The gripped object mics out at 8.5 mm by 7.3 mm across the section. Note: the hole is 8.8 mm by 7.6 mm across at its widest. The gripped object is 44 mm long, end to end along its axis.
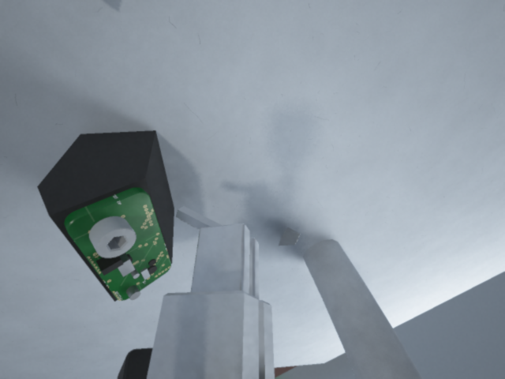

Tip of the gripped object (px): (180, 212)
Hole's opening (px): (117, 243)
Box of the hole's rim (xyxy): [108, 236, 126, 250]
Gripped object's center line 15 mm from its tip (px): (200, 222)
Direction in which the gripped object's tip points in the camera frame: [-0.86, -0.35, 0.37]
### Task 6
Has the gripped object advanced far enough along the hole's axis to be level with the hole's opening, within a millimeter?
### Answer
No
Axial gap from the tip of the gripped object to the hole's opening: 4.1 mm
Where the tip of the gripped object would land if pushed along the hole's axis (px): (177, 208)
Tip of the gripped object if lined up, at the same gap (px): (120, 248)
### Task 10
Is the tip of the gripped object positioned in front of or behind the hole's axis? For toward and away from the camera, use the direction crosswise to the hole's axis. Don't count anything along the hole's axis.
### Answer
Behind
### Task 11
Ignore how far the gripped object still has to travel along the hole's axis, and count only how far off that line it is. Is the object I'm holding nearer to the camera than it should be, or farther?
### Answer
It's farther than it should be.
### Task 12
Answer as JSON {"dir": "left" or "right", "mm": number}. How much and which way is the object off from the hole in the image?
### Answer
{"dir": "right", "mm": 33.3}
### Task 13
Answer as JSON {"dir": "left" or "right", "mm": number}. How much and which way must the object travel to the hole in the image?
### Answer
{"dir": "left", "mm": 33.3}
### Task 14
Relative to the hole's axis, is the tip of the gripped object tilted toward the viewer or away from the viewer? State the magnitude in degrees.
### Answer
2 degrees toward
